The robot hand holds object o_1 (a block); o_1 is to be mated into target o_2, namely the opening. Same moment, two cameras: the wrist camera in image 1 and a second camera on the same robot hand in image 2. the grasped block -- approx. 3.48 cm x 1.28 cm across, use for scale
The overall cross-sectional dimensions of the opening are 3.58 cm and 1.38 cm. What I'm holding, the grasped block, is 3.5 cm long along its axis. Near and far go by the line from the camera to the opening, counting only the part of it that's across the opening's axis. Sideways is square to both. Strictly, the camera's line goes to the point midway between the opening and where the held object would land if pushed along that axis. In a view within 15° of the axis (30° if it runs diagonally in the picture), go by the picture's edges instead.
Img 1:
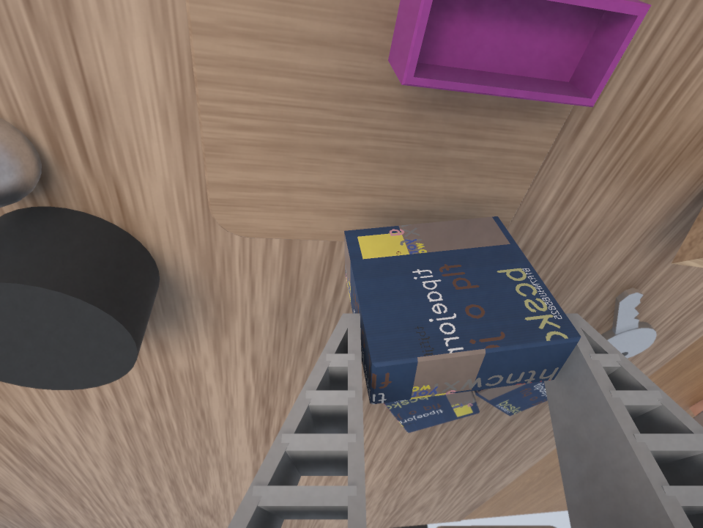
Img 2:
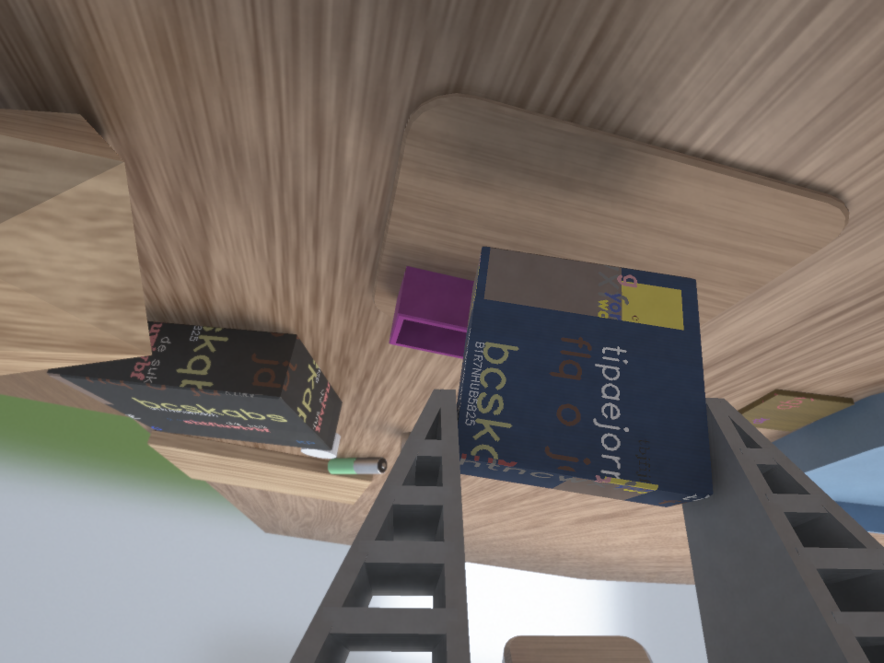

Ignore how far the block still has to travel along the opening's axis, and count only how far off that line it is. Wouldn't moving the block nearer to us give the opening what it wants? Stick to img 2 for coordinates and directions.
No

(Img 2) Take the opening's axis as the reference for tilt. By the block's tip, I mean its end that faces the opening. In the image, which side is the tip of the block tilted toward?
Right

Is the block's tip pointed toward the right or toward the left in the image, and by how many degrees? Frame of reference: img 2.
Toward the right, 2°

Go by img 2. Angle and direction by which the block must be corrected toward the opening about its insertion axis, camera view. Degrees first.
9° clockwise

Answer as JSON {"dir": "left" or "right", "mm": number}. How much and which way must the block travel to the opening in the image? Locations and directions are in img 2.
{"dir": "left", "mm": 21}
